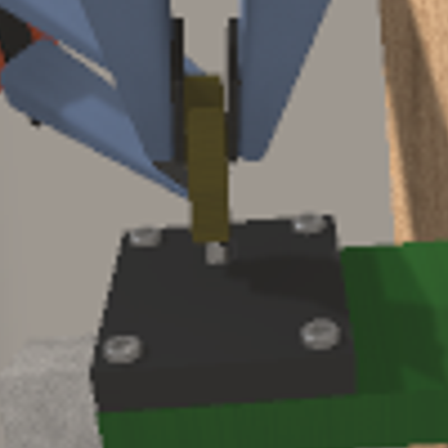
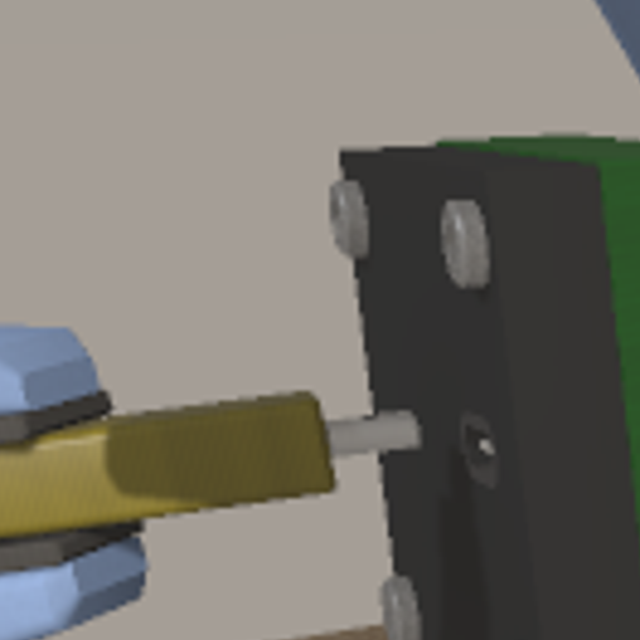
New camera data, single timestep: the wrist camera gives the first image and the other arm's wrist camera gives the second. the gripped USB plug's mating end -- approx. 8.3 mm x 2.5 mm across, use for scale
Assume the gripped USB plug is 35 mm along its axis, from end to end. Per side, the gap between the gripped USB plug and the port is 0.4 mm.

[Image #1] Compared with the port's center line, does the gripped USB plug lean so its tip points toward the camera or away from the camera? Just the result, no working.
away
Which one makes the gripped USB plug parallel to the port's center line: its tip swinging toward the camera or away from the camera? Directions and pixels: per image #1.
toward
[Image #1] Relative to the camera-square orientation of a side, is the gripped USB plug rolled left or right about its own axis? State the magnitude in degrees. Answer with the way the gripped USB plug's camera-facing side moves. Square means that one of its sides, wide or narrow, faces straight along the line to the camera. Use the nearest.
Unclear from this view: somewhere between 36 deg left and 13 deg right. A closer look or another angle would help.
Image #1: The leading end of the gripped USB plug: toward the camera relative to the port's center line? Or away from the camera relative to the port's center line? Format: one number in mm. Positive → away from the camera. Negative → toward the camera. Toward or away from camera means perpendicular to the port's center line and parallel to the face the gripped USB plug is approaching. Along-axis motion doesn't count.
-6
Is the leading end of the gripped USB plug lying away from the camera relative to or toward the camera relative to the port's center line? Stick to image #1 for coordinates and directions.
toward
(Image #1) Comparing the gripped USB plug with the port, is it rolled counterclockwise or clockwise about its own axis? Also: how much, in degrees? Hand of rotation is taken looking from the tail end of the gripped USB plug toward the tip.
Hard to tell from this view: somewhere between 15 deg clockwise and 33 deg counterclockwise. I'd look again from closer, or from another side.
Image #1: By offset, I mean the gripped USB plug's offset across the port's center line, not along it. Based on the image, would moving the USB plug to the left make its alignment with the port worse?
Yes
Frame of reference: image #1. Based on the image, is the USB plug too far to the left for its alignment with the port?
Yes
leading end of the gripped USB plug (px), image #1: (212, 252)
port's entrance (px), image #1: (222, 251)
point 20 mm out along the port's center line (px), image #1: (211, 160)
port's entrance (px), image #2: (479, 449)
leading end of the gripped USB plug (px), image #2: (416, 427)
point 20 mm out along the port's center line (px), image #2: (215, 473)
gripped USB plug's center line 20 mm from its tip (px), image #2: (153, 463)
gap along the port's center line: 3 mm
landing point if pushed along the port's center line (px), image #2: (458, 423)
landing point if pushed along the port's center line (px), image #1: (214, 267)
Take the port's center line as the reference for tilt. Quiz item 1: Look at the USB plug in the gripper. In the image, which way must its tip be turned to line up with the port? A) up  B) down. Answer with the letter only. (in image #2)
B
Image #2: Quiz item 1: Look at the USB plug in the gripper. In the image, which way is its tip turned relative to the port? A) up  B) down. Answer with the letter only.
A
